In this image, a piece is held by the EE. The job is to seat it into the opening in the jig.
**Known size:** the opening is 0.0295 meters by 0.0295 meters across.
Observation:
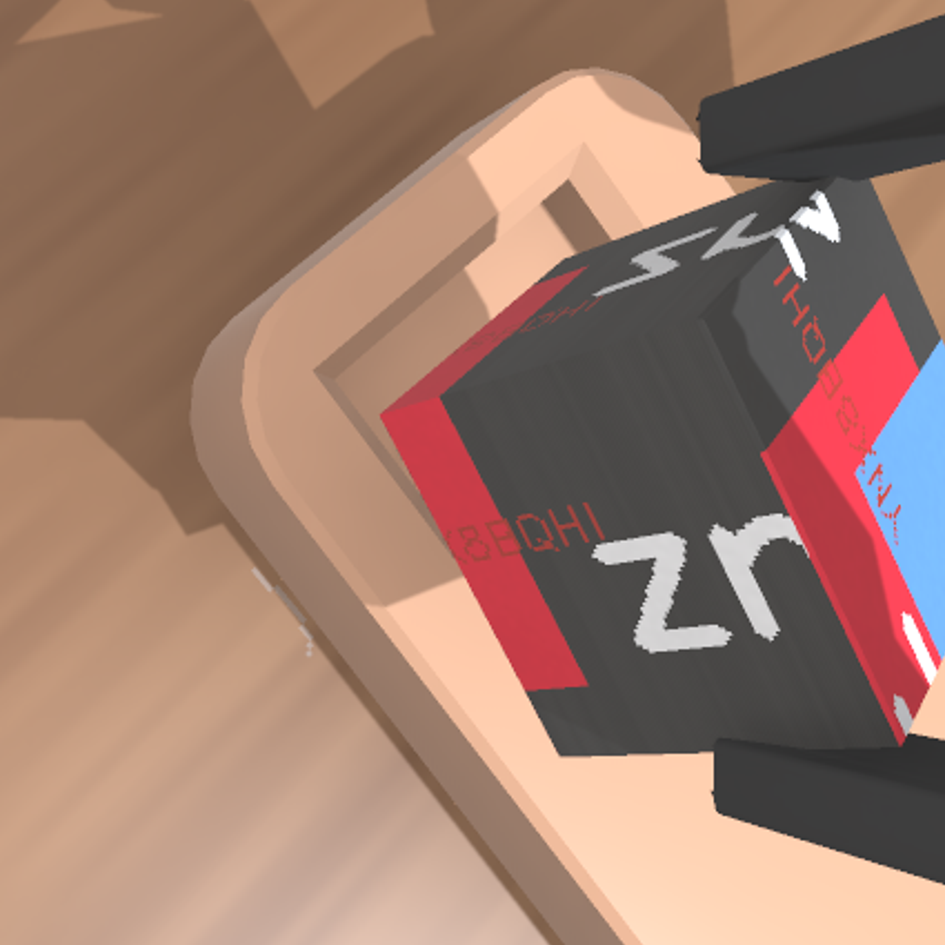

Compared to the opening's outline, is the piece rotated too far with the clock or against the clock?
with

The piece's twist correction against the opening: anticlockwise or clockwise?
The twist correction is anticlockwise.

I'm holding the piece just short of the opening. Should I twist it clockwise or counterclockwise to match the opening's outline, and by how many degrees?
Counterclockwise, 6.4 degrees.

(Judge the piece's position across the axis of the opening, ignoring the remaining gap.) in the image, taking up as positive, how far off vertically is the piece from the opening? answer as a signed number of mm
-6.1 mm

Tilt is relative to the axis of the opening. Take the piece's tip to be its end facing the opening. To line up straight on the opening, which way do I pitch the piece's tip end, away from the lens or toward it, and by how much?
Away from the lens, 20.7°

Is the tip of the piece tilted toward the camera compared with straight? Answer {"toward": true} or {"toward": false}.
{"toward": true}

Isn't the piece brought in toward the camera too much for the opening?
Yes

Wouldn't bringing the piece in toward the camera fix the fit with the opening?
No

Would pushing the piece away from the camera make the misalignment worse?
No

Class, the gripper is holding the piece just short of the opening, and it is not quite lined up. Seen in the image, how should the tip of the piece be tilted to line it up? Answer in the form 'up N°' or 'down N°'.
up 3.4°

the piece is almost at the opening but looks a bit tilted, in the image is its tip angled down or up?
its tip is angled down.

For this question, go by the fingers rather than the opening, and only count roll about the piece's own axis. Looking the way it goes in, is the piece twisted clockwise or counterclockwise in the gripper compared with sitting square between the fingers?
It's twisted counterclockwise in the gripper.

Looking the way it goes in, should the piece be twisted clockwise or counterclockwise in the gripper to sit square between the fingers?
It should be twisted clockwise in the gripper.
